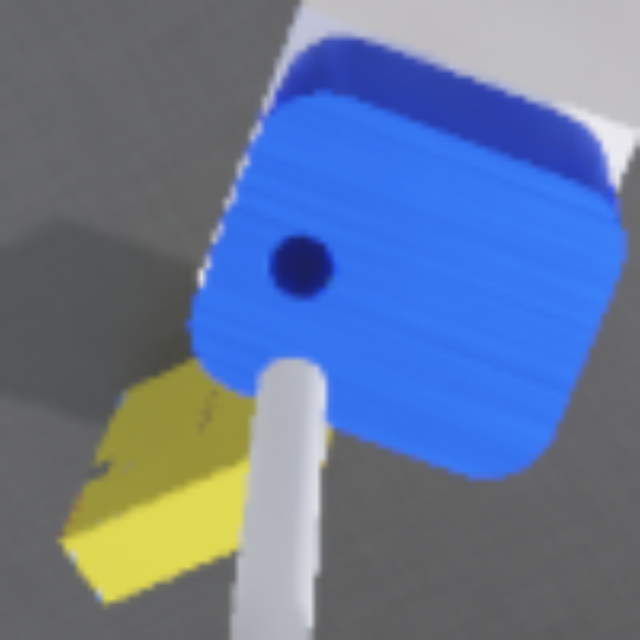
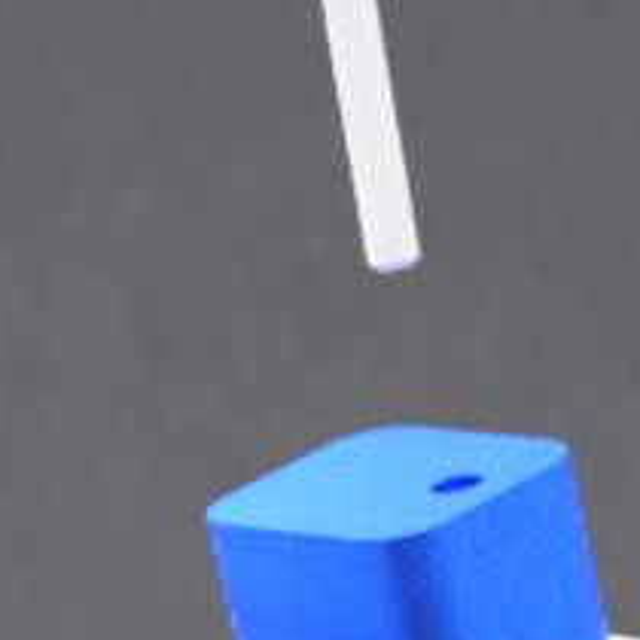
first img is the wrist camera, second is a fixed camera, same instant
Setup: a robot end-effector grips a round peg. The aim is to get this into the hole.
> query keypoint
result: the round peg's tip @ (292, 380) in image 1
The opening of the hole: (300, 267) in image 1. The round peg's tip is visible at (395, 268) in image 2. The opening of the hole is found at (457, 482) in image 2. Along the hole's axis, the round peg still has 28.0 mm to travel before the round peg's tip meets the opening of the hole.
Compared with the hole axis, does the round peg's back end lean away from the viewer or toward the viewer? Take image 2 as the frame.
Away
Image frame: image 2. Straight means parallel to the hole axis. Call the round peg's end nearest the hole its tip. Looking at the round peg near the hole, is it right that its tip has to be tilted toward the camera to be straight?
No
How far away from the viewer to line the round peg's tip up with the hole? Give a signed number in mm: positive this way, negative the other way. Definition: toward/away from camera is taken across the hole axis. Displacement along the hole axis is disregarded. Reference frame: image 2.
-1.5
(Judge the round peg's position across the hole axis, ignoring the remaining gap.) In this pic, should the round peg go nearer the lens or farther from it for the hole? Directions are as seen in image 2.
Nearer
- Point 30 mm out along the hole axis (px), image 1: (266, 382)
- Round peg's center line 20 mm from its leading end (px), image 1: (280, 524)
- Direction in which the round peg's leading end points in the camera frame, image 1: [-0.03, -0.36, 0.93]
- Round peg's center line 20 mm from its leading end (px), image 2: (367, 107)
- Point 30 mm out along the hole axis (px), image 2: (405, 253)
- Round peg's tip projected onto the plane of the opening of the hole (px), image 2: (444, 481)
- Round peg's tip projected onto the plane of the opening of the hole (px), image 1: (320, 273)
